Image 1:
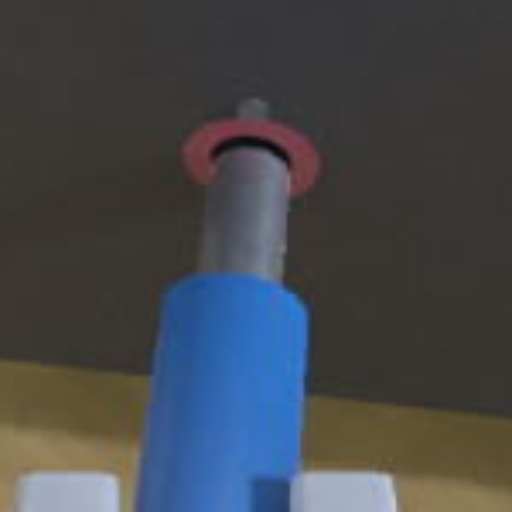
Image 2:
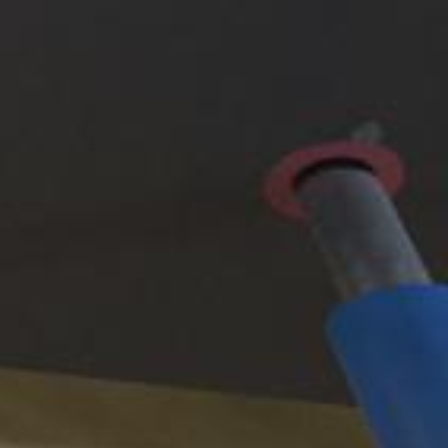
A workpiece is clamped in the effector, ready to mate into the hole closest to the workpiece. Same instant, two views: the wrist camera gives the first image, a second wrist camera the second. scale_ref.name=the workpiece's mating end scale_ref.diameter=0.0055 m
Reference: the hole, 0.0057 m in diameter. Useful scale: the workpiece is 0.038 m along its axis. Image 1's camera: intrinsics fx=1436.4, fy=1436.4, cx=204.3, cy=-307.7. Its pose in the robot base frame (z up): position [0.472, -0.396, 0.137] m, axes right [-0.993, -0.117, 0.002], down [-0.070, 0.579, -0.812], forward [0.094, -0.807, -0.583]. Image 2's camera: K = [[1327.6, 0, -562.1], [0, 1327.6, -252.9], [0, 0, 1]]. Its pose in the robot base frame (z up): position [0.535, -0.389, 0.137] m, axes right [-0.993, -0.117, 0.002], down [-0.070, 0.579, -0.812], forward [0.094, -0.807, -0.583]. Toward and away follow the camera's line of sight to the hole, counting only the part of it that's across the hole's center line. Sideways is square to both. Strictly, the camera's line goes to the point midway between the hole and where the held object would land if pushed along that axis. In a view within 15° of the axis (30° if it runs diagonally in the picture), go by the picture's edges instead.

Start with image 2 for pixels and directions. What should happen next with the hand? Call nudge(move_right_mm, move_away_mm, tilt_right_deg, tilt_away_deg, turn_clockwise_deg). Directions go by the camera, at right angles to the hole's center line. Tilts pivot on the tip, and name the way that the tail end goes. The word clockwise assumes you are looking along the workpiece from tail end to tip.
nudge(0.0, -0.1, 1, -1, 0)
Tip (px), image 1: (251,163)
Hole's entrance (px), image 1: (251,161)
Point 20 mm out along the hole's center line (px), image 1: (219,452)
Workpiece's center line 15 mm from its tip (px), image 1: (228,375)
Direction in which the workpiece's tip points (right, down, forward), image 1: [0.12, -0.59, 0.80]
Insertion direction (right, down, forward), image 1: [0.12, -0.58, 0.81]
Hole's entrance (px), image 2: (333,180)
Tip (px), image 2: (334,183)
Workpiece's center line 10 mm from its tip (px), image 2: (395,307)
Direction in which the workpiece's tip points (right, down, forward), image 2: [0.12, -0.59, 0.80]
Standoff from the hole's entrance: 0.2 mm
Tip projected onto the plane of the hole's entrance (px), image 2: (333,180)
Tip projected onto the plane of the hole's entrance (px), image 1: (251,161)
